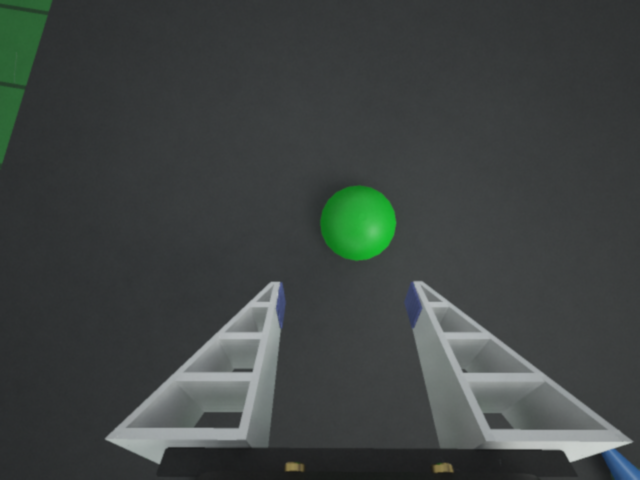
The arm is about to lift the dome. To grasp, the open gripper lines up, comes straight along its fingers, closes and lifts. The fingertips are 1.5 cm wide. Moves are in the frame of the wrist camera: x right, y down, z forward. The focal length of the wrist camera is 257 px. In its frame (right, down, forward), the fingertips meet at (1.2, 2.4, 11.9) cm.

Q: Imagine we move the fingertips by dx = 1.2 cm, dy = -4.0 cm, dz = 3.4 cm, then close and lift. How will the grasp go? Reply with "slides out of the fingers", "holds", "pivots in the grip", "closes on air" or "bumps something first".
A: holds

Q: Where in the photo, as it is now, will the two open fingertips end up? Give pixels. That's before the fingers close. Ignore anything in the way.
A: (312, 213) and (408, 212)
